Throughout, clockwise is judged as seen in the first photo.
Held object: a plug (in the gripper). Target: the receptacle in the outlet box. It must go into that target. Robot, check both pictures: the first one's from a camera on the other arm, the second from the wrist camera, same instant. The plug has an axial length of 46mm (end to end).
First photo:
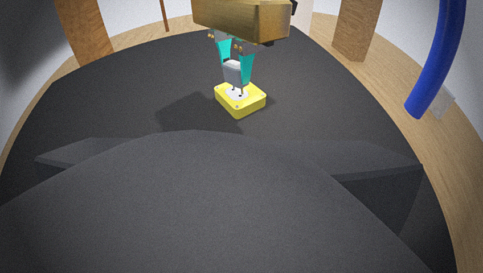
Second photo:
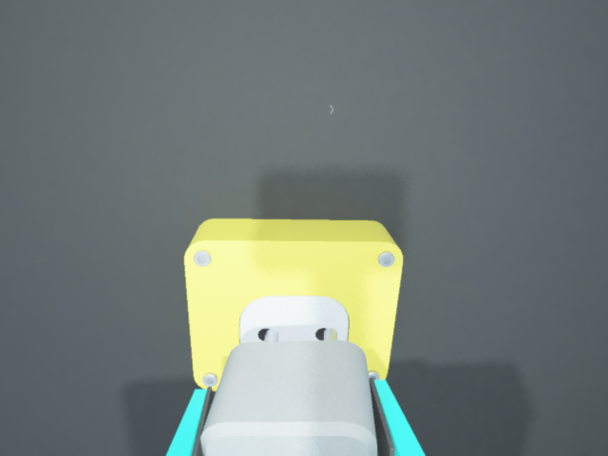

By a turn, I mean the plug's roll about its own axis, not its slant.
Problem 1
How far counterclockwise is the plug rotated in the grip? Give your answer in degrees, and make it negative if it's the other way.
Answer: 3
